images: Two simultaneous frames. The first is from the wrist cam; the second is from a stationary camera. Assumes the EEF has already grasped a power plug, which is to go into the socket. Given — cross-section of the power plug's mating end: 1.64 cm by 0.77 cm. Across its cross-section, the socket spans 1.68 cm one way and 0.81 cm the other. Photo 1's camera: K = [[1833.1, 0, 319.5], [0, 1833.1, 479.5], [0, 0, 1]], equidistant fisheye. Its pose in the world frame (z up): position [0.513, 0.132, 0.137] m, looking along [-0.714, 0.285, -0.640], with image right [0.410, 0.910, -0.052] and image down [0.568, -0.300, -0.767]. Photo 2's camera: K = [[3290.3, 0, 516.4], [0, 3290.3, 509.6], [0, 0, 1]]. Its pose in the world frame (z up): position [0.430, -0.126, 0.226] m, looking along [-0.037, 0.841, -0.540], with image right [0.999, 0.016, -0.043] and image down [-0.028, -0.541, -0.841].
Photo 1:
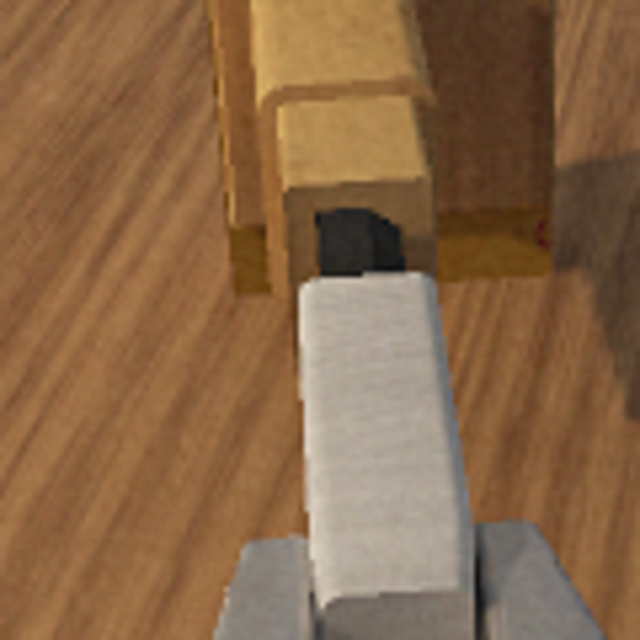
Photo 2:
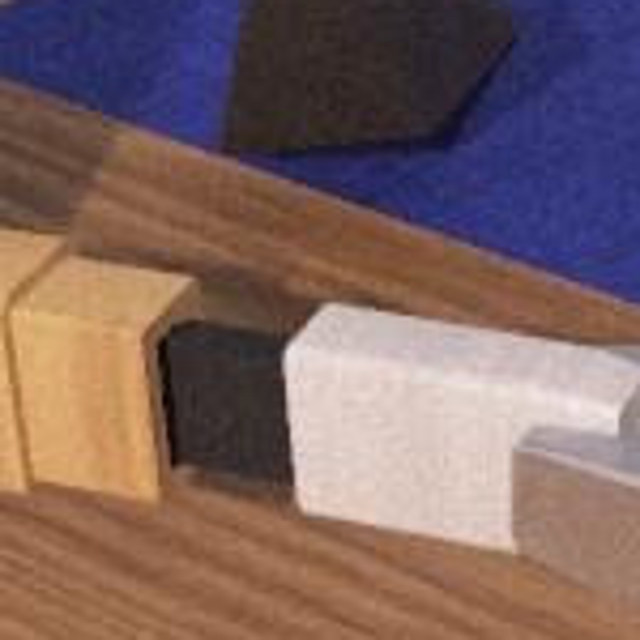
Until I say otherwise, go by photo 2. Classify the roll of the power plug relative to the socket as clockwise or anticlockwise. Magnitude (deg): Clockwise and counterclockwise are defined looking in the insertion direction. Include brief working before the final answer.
Across its tip, its midline runs from [181, 320] to [196, 447]
Matched to the socket, that would run from [181, 320] to [196, 447]
So it's rolled about 0°
So: 0°
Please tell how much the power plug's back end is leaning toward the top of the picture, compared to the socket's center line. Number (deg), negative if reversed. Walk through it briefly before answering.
Tip at [189, 384]
30 mm back along its center line: [433, 429]
If it were straight, that would be at [435, 428]
The difference has a component of 1.6 px toward the bottom of the picture
At about 9.21 px/mm, that's 1.6 / 9.21 = 0.2 mm
Its back end leans asin(0.2 / 30) = 0° that way
So: 0
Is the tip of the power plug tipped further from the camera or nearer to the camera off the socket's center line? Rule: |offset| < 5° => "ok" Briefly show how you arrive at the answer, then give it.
Tip at [189, 384]
30 mm back along its center line: [433, 429]
If it were straight, that would be at [435, 428]
The difference has a component of 1.6 px nearer to the camera
At about 3.37 px/mm, that's 1.6 / 3.37 = 0.5 mm
Its back end leans asin(0.5 / 30) = 1° that way, so its tip points further from the camera
So: ok
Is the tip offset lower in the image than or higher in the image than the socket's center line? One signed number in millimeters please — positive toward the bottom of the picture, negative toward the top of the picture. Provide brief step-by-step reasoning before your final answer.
Tip at [189, 384], socket at [180, 391]
Gap along the axis ≈ 1.3 mm
Pushed straight in, it lands at [178, 382]
Its miss has a component of 8.0 px toward the top of the picture
Scale that way ≈ 8.93 px/mm
Offset = 8.0 / 8.93 = 0.9 mm
So: -0.9
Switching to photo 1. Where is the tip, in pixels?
[361, 279]
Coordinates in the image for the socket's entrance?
[361, 282]
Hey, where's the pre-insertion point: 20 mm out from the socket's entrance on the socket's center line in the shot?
[378, 408]
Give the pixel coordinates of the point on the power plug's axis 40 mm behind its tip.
[388, 561]
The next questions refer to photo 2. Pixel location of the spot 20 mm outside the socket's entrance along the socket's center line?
[342, 420]
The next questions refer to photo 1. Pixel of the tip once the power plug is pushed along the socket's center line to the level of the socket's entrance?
[360, 272]
